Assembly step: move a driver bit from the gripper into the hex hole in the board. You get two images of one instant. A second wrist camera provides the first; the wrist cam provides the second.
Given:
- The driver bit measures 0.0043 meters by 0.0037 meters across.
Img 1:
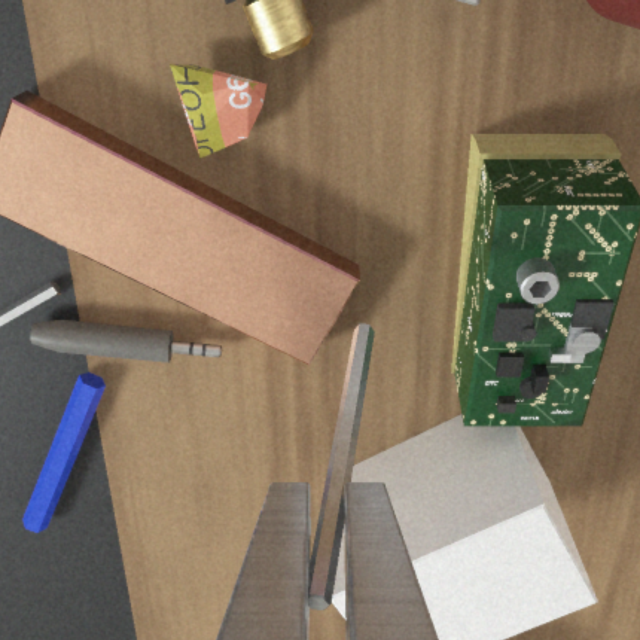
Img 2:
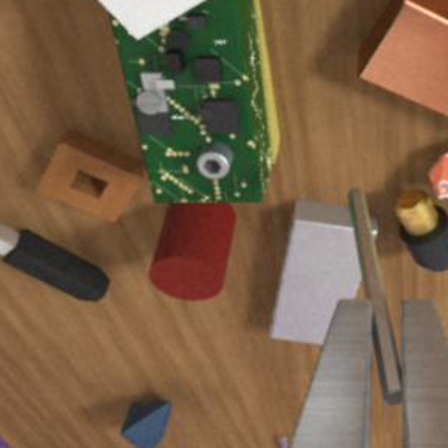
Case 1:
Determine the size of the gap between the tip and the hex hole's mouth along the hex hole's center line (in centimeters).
1.4 cm
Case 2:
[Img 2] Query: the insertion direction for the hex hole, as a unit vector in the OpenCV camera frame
[0.00, -0.60, 0.80]
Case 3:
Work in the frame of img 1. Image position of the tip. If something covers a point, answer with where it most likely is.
(364, 330)
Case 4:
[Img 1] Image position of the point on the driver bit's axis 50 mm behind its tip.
(331, 517)
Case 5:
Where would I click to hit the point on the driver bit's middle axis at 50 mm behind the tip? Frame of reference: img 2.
(382, 332)
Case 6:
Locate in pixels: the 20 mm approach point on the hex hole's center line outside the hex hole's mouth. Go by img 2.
(196, 209)
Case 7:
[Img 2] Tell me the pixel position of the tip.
(355, 193)
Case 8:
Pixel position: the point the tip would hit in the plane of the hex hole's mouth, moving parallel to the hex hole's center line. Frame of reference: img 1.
(362, 292)
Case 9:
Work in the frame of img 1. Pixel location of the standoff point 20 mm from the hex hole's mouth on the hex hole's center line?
(559, 345)
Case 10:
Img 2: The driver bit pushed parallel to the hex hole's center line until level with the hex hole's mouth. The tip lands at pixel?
(357, 164)
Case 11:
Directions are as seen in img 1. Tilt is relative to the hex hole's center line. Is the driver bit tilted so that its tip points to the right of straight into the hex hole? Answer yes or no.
yes
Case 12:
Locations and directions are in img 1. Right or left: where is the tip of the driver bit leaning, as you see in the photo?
right
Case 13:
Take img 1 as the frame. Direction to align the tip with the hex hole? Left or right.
right
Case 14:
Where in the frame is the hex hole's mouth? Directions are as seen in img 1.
(540, 289)
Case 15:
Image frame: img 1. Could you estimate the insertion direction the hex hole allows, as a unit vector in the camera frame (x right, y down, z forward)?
[0.00, -0.67, 0.74]
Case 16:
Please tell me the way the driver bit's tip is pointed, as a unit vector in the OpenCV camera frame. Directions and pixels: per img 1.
[0.14, -0.67, 0.73]
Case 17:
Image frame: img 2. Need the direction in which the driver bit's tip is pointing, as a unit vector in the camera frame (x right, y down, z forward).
[-0.14, -0.58, 0.80]
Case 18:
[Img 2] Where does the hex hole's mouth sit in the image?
(212, 166)
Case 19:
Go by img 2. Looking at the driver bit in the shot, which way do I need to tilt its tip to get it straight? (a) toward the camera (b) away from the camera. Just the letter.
a
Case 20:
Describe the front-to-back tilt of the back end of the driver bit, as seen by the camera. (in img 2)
Leaning toward the camera
